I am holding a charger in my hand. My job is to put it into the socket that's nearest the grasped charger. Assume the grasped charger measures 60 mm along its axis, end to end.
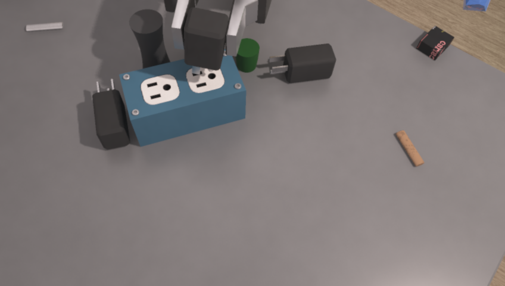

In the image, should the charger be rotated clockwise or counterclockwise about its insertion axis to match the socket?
counterclockwise
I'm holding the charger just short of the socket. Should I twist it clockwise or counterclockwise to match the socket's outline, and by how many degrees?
Counterclockwise, 27 degrees.
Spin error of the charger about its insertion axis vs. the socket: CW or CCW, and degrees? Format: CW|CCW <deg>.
CW 27
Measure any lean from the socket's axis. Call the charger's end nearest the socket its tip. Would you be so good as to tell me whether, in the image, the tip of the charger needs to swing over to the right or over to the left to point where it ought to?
It needs to swing 5° over to the right.
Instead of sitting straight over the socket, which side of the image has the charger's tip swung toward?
Left
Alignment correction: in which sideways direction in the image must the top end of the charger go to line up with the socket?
Left
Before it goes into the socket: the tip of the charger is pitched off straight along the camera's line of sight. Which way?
Away from the lens
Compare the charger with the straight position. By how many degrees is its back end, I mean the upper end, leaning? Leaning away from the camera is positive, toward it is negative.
-7°
